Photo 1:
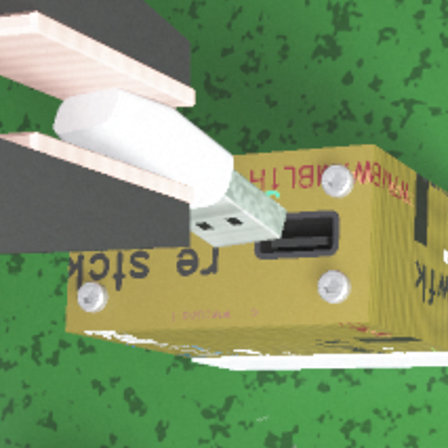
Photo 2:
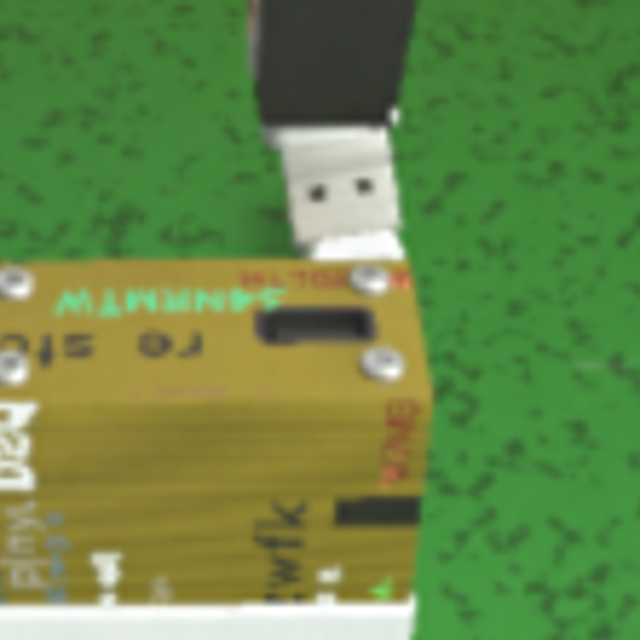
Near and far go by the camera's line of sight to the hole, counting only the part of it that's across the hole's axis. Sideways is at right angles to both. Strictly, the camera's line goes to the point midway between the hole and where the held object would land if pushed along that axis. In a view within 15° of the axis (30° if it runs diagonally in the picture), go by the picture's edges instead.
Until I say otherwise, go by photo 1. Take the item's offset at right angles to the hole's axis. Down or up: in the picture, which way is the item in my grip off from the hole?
down
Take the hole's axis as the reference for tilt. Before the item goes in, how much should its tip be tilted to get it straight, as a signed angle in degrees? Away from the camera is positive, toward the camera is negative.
+16°
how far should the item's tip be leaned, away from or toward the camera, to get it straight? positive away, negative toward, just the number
+16°
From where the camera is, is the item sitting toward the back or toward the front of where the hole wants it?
front
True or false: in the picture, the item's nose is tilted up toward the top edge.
False
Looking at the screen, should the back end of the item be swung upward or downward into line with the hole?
downward
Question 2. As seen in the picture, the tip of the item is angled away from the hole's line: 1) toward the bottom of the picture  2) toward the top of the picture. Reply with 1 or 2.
1
